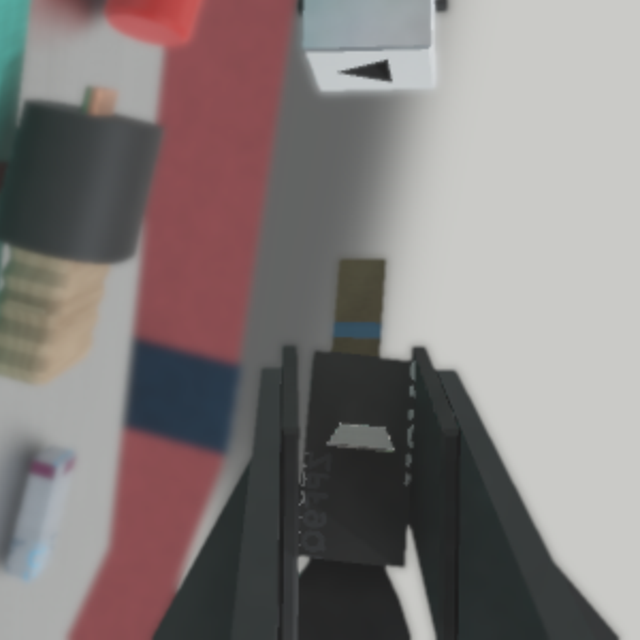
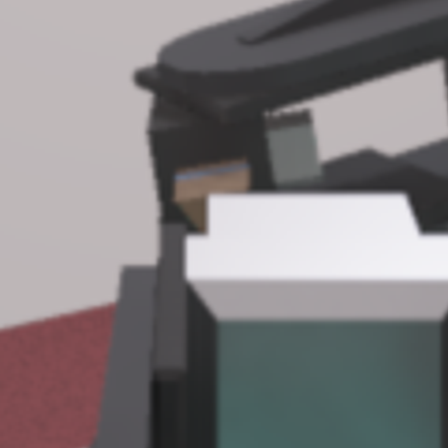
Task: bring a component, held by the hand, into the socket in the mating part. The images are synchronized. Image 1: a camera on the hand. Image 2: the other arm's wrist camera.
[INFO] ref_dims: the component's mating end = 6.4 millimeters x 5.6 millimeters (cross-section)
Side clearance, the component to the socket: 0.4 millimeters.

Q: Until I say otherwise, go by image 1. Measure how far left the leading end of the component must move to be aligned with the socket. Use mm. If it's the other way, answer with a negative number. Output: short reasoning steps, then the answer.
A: Leading end at (369, 261), socket at (371, 71)
Gap along the axis ≈ 22.0 mm
Pushed straight in, it lands at (370, 89)
Its miss has a component of 1.4 px left
Scale that way ≈ 7.94 px/mm
Offset = 1.4 / 7.94 = 0.2 mm
Final answer: -0.2

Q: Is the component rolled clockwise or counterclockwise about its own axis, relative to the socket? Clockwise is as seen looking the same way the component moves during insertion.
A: Clockwise

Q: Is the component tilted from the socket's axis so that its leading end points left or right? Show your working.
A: Leading end at (369, 261)
30 mm back along its center line: (349, 538)
If it were straight, that would be at (367, 539)
The difference has a component of 18.8 px left
At about 9.23 px/mm, that's 18.8 / 9.23 = 2.0 mm
Its tail end leans asin(2.0 / 30) = 4° that way, so its leading end points right
Final answer: Right

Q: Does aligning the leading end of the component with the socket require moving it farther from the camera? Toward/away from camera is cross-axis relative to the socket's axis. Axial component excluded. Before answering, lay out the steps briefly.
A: Image 1: leading end at (369, 261), socket at (371, 71)
Image 2: leading end at (215, 215), socket at (305, 298)
Let g be the gap along the axis, d the offset away from image 1's camera, and s the offset to the right in image 1
s ≈ -0.2 mm
In image 1 it looks 22.8 mm out along the axis: 0.93 g + 0.36 d = 22.8
In image 2 it looks -6.3 mm across the axis (right is positive): -1.0 d + 0.07 s = -6.3
Solving: g = 22.1 mm, d = 6.3 mm
Final answer: No

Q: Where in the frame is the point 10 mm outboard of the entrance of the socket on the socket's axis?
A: (371, 149)

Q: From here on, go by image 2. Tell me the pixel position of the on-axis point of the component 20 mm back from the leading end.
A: (215, 164)

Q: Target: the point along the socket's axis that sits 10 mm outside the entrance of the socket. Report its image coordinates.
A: (298, 253)

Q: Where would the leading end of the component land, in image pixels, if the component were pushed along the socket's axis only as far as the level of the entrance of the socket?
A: (219, 309)
